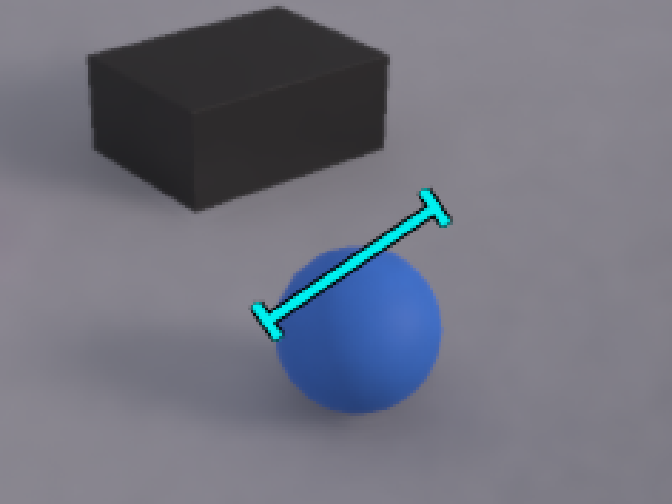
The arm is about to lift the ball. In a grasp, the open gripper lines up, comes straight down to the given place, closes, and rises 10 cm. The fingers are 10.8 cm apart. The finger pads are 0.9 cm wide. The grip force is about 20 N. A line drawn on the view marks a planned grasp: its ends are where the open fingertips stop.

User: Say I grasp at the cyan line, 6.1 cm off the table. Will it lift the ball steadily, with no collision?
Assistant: No
